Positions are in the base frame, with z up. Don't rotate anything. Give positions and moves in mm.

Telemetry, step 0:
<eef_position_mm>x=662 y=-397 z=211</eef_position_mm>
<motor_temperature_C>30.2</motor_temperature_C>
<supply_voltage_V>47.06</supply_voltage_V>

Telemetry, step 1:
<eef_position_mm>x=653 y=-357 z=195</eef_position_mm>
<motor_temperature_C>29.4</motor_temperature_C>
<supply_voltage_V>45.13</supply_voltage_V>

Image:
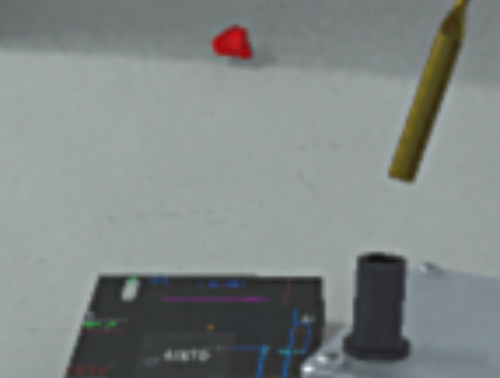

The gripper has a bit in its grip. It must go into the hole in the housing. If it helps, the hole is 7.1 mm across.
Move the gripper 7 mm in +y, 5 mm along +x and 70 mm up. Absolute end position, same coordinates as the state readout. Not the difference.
x=658 y=-350 z=265
